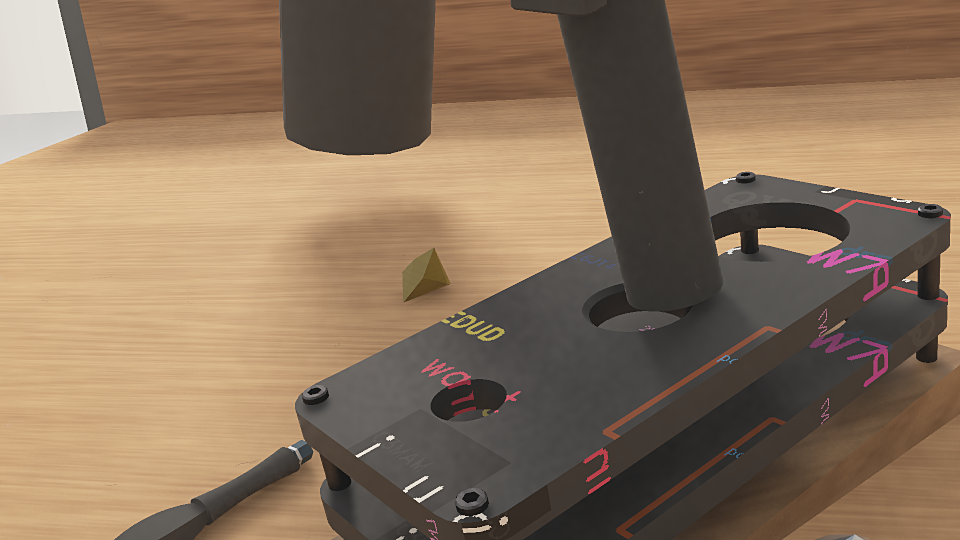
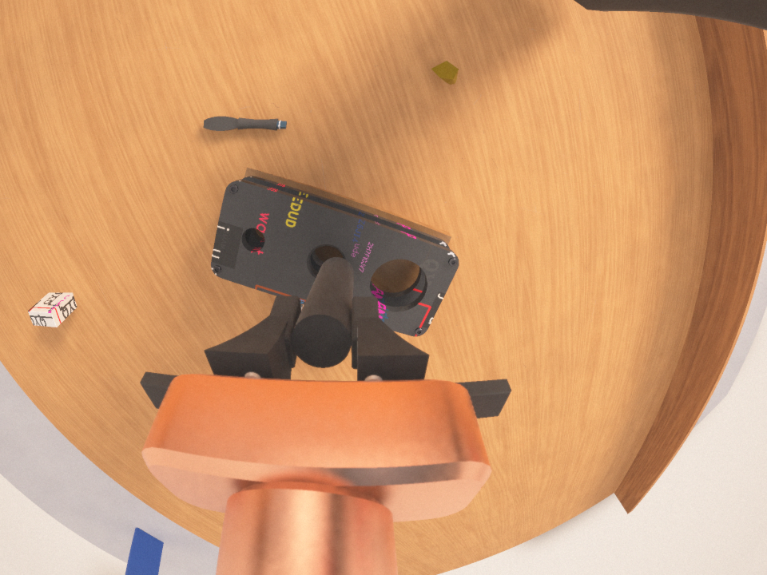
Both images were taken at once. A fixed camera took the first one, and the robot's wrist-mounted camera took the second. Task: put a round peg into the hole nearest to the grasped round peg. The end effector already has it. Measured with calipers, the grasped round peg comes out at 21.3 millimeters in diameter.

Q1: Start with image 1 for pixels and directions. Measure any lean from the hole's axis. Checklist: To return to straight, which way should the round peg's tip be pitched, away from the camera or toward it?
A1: The tip should be pitched 3° away from the camera.

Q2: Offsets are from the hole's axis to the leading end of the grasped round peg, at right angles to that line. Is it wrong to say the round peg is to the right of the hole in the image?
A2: No

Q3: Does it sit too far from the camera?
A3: Yes.

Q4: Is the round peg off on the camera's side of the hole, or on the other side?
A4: the other side

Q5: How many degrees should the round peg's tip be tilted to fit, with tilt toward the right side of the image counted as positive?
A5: -7°

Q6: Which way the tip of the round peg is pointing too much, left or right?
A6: It points too much to the right.
